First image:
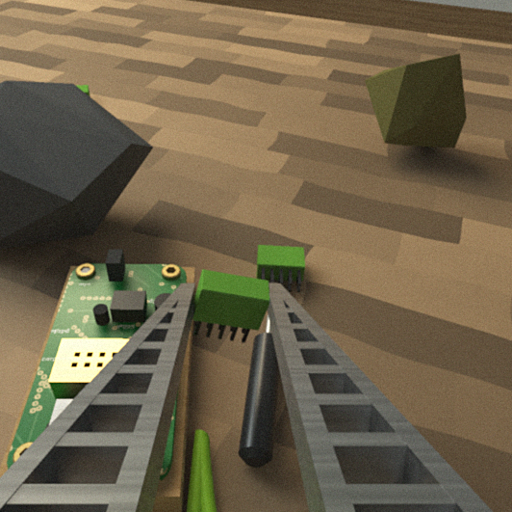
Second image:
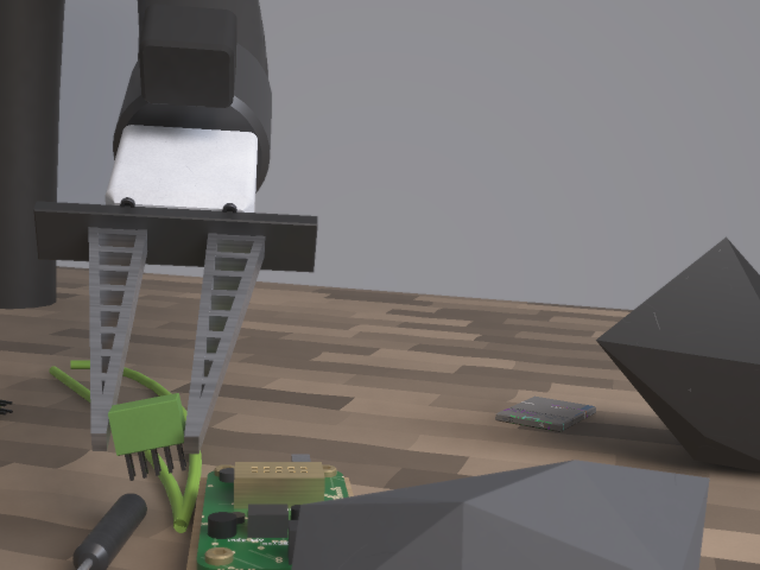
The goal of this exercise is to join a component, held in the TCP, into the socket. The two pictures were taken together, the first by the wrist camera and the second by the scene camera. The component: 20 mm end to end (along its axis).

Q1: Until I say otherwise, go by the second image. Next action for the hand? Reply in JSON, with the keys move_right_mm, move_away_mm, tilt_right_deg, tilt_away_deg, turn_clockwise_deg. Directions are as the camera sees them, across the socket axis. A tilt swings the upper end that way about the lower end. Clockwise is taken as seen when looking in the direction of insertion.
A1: {"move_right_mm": 33.2, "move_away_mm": 7.6, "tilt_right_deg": 12, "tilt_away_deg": 0, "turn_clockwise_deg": -1}
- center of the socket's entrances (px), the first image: [101, 359]
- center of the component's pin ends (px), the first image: [219, 333]
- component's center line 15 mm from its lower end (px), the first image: [231, 297]
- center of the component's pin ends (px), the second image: [158, 473]
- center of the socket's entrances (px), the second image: [279, 469]
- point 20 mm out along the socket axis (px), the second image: [280, 401]
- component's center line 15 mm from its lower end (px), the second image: [147, 420]
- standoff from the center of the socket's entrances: 1.7 mm
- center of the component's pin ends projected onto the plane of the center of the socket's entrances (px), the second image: [158, 479]
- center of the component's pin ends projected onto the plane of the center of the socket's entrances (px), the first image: [219, 336]
